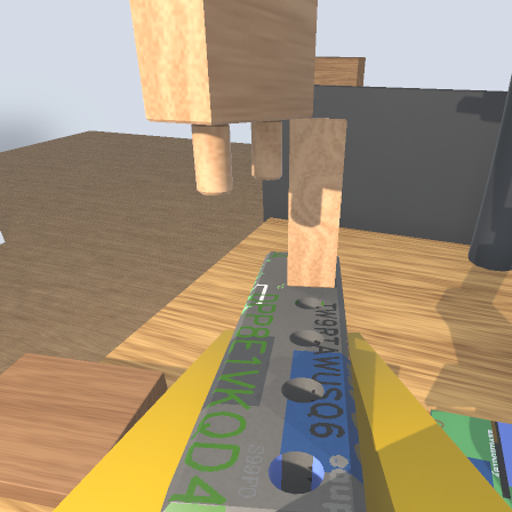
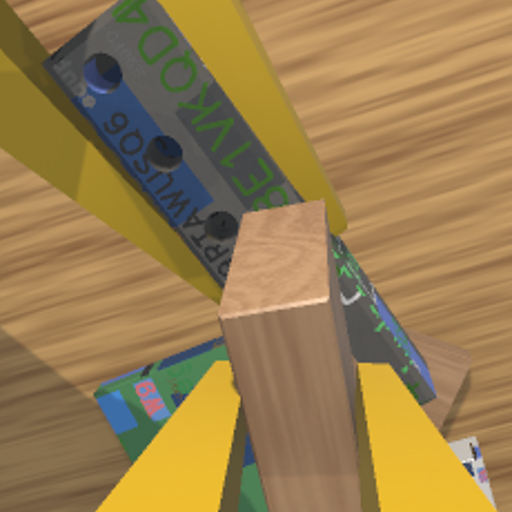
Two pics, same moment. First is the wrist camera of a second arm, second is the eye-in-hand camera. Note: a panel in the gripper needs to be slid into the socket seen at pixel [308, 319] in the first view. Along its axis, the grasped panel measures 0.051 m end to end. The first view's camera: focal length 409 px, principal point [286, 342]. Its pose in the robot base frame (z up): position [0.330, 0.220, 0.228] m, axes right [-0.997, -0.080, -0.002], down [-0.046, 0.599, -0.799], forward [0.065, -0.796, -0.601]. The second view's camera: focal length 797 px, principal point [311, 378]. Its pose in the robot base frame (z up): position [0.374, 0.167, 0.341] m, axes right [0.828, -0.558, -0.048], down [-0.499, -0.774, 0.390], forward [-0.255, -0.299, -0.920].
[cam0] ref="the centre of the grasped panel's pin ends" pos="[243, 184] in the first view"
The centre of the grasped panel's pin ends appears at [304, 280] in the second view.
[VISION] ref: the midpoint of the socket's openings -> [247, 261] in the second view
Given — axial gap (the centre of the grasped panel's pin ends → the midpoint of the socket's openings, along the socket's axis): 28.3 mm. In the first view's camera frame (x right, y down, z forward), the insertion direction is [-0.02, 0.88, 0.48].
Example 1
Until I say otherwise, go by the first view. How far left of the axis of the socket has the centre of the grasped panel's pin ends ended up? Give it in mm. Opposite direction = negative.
13.7
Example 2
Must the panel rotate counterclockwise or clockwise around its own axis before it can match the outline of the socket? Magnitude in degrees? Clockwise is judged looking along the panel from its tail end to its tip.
Counterclockwise, 24°
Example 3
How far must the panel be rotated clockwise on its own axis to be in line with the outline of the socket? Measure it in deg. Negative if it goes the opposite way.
-24
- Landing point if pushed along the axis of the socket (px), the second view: [302, 227]
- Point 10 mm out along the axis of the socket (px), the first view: [310, 277]
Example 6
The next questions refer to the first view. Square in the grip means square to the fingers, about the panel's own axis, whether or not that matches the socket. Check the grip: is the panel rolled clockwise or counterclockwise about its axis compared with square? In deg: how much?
Counterclockwise, 12°
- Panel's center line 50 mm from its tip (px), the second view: [301, 431]
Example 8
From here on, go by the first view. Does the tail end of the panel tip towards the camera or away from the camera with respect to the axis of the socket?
Towards
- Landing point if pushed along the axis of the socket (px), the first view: [247, 315]
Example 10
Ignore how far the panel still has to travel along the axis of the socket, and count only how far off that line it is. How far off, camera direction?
1.6 mm too far from the camera.
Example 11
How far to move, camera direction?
1.6 mm toward the camera.
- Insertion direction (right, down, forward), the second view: [-0.03, -0.50, 0.87]
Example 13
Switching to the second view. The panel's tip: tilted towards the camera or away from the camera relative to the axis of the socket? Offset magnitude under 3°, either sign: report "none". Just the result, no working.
none
